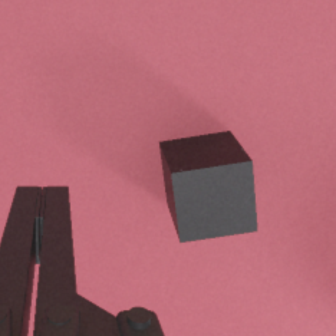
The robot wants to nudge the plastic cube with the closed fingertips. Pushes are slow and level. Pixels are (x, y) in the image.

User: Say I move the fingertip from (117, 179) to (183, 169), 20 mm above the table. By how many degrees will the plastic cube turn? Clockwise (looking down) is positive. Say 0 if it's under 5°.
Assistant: 20

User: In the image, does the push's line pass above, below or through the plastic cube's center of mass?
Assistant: Above it

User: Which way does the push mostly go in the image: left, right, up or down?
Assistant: right
